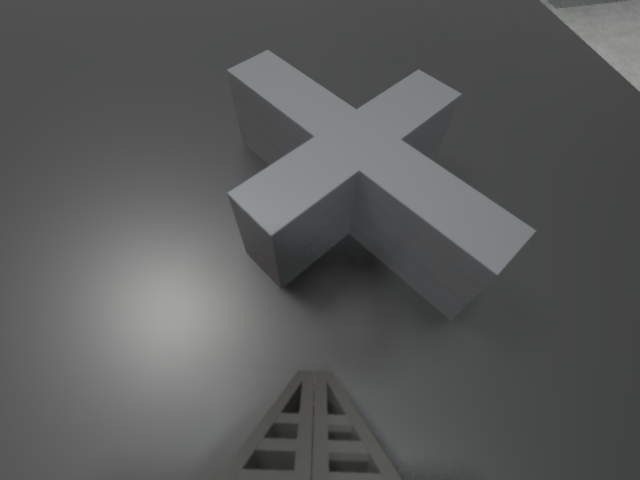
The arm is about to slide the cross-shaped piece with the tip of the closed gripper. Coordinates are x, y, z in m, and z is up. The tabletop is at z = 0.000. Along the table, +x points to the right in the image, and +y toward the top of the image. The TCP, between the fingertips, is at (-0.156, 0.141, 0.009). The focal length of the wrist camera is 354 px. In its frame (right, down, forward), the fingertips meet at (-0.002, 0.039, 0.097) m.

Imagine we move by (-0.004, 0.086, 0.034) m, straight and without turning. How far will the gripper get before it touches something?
About 0.037 m
